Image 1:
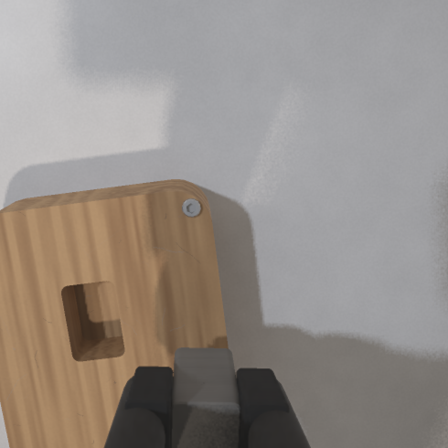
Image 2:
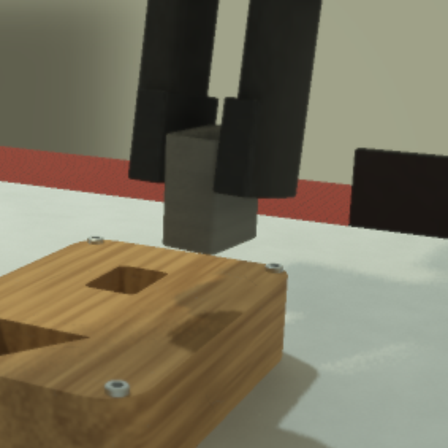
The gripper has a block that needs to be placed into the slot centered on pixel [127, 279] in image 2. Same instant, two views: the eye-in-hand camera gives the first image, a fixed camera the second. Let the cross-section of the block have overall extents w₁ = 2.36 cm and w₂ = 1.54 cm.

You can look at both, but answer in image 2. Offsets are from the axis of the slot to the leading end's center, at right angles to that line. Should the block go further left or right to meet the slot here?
left
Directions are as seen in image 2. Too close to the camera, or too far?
Too close.
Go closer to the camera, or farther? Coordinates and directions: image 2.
Farther.
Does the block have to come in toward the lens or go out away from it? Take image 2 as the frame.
out
